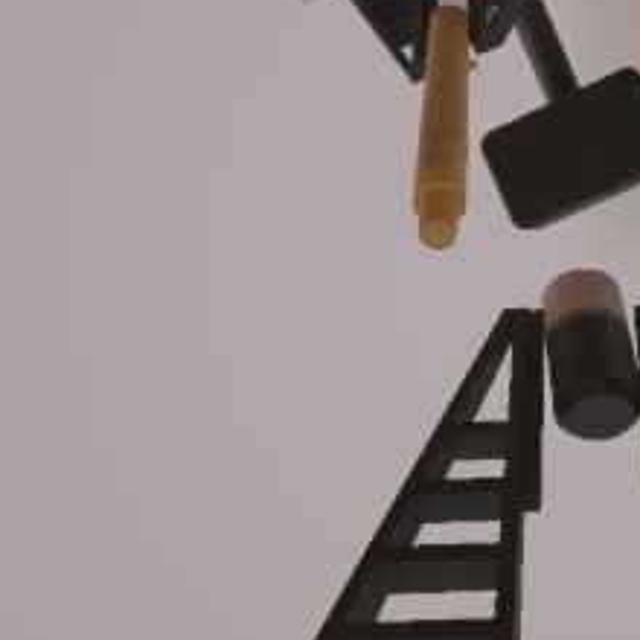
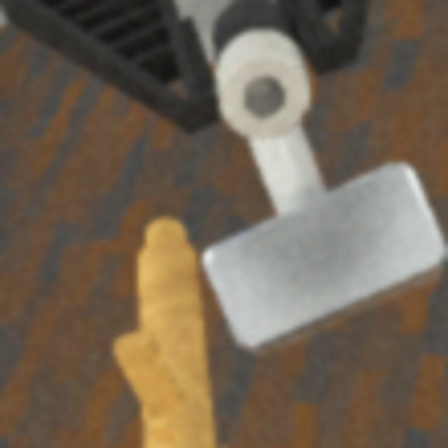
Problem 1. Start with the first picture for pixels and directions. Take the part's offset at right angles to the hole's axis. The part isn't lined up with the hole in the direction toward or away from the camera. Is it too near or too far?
Too near
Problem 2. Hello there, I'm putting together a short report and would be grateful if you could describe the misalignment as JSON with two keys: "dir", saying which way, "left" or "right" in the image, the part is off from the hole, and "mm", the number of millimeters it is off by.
{"dir": "left", "mm": 20.4}
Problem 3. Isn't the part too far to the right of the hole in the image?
No
